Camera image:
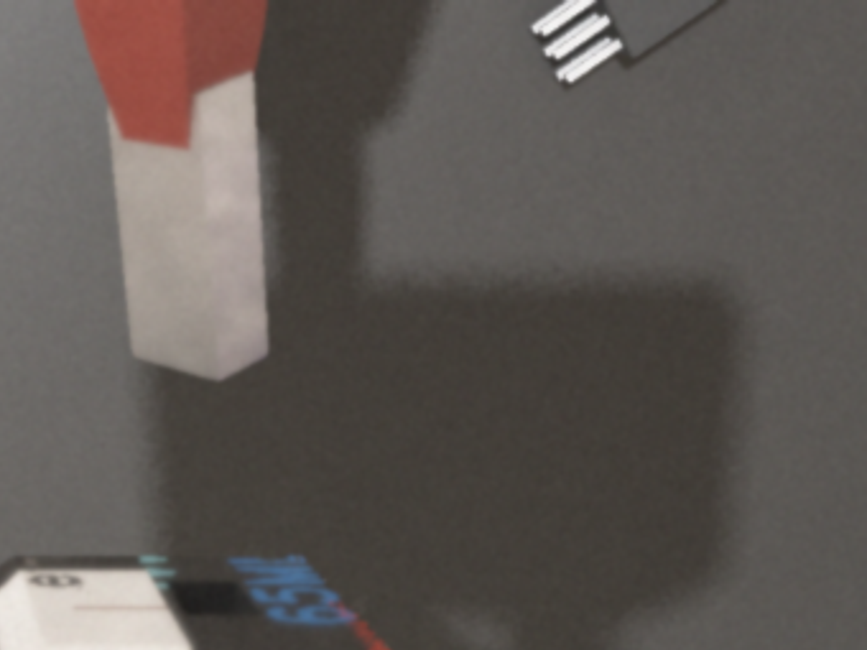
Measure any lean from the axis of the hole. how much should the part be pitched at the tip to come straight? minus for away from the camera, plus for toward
+15°
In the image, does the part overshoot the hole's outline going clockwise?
No.
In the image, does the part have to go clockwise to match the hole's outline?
Yes.
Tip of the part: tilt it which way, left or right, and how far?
8° to the left
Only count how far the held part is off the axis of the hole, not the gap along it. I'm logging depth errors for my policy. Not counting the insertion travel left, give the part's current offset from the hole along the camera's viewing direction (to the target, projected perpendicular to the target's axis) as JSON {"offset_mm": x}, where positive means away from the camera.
{"offset_mm": 6}
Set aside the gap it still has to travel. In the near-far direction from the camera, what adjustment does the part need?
Move it nearer the camera.
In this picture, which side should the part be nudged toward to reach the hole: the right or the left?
It should be nudged toward the right.
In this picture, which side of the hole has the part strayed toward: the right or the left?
It has strayed toward the left.
